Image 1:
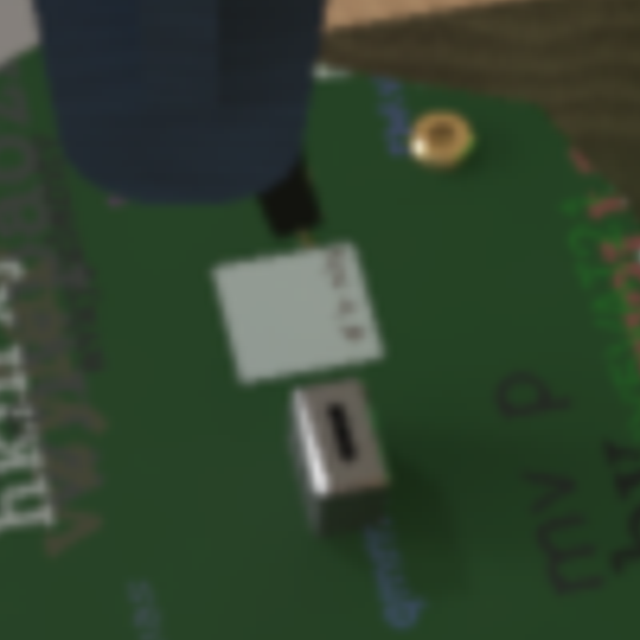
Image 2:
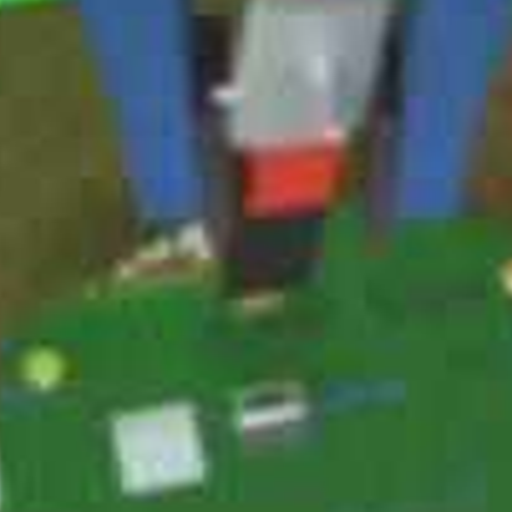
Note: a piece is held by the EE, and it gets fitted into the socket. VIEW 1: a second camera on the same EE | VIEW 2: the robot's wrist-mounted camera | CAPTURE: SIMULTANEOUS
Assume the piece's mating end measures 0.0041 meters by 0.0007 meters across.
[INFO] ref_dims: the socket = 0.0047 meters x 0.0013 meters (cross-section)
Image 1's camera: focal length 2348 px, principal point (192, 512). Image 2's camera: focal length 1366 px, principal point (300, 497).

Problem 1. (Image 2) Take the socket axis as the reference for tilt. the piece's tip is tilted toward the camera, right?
no
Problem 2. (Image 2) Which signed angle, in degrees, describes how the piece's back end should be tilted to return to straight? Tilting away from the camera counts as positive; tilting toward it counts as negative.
+13.5°
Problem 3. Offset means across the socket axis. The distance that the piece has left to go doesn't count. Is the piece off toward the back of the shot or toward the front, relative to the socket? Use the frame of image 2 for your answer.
Toward the front
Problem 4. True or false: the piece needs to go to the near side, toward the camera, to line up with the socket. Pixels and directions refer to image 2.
False
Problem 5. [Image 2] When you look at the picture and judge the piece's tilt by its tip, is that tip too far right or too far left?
The tip is too far left.
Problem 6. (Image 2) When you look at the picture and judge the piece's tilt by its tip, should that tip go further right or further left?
The tip should go further right.
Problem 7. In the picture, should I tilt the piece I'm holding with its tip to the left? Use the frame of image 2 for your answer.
No
